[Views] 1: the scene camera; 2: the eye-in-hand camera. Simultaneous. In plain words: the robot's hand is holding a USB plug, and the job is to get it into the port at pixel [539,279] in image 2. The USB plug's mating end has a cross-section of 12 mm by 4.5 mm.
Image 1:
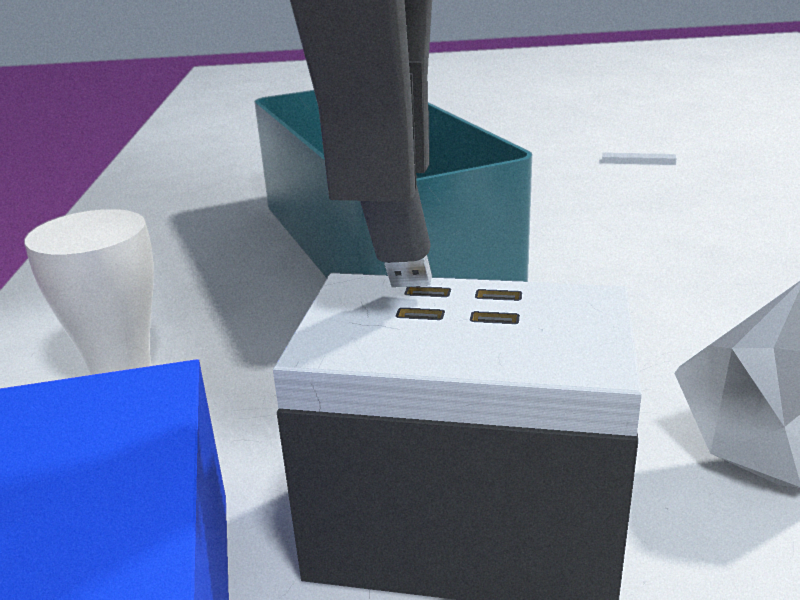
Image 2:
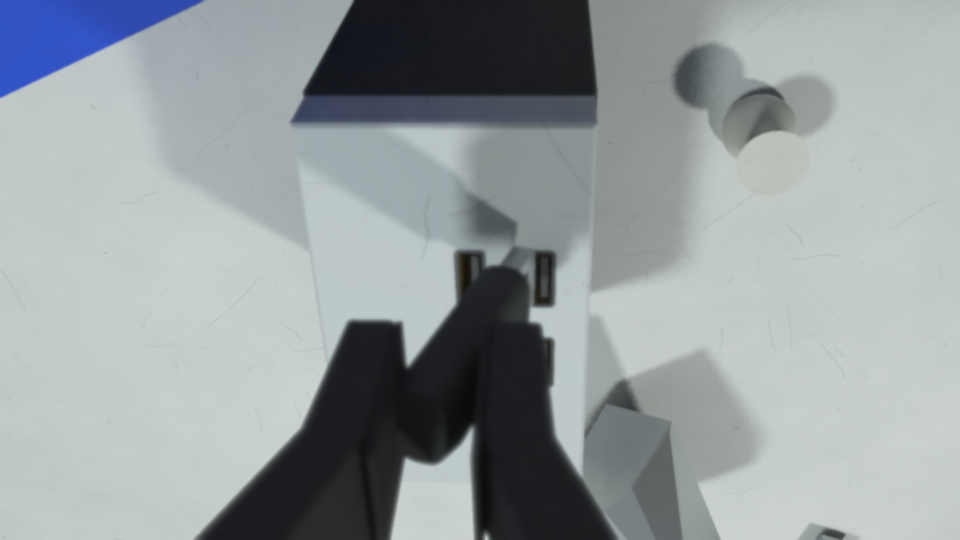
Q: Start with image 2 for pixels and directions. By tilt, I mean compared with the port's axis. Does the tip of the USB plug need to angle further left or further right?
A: Further left
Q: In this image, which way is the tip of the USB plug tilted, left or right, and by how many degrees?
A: Right, 15.8 degrees
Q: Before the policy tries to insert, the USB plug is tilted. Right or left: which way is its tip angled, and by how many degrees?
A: Right, 15.8 degrees
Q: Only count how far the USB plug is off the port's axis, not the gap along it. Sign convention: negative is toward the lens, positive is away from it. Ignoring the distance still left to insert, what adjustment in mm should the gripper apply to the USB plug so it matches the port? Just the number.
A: 4.2
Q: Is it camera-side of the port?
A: Yes.
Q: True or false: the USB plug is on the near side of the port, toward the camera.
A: True
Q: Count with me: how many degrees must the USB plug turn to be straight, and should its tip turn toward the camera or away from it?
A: 6.3 degrees, toward the camera.
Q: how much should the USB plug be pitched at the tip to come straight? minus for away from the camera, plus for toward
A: +6.3°
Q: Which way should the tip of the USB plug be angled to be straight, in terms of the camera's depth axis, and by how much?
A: Toward the camera, 6.3°
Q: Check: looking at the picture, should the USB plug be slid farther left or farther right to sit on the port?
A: Farther right
